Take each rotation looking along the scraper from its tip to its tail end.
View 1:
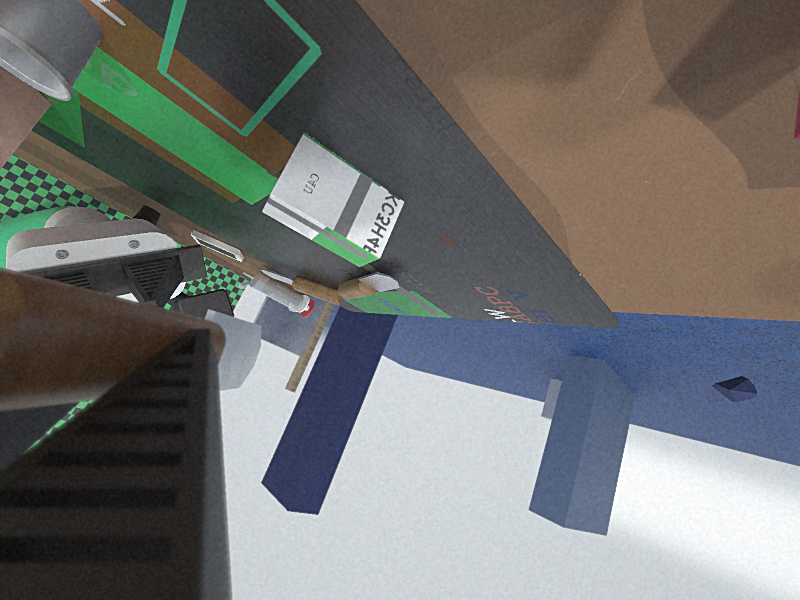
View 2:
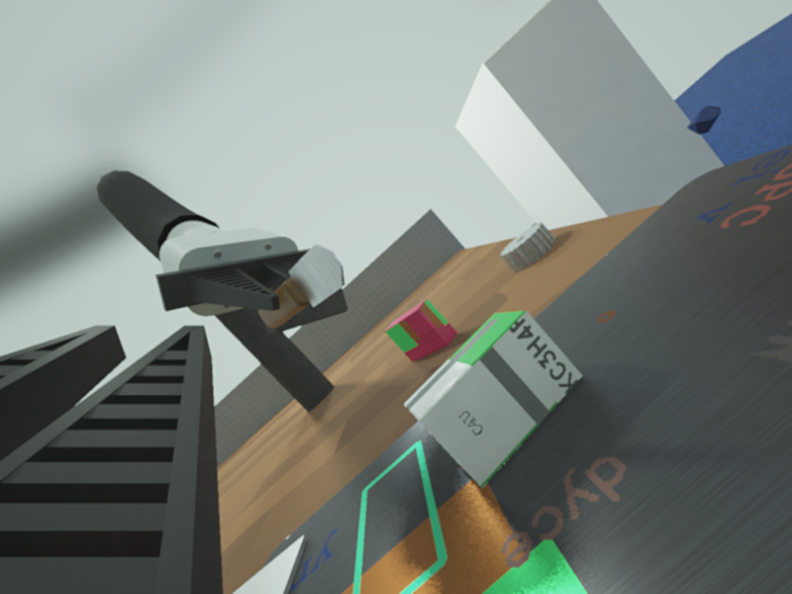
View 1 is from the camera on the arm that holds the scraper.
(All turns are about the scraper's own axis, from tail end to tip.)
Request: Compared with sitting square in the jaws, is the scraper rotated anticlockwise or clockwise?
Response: anticlockwise

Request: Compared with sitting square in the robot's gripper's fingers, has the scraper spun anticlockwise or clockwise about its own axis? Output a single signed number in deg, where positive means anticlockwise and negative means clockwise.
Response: 16
